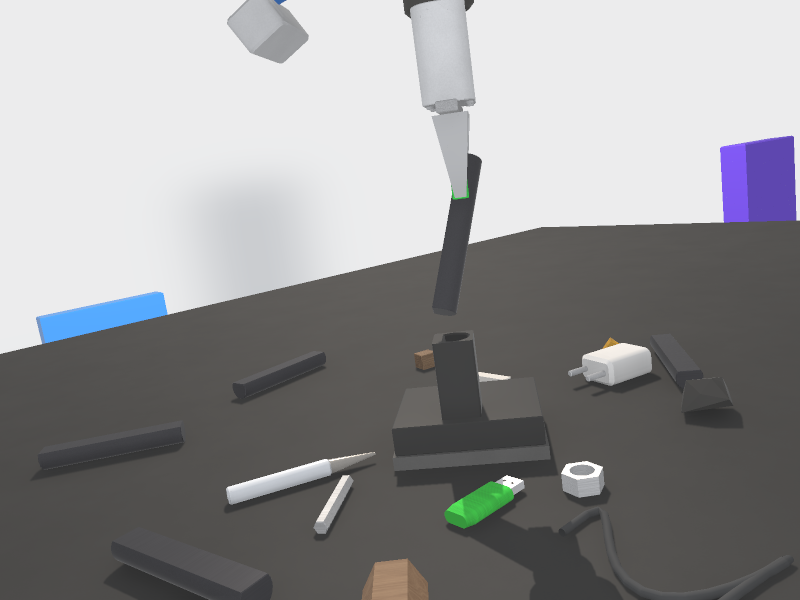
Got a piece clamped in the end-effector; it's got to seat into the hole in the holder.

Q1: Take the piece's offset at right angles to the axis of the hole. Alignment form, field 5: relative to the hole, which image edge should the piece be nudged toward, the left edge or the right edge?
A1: Right edge
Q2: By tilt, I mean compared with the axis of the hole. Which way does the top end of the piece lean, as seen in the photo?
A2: Right
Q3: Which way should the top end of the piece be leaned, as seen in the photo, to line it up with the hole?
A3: Left
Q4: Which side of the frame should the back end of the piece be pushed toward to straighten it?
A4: Left
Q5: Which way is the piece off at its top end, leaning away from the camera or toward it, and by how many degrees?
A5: Away from the camera, 25°
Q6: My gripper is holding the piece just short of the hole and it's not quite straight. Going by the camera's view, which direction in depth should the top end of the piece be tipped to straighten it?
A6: Toward the camera
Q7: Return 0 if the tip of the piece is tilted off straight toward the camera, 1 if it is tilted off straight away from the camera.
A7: 0
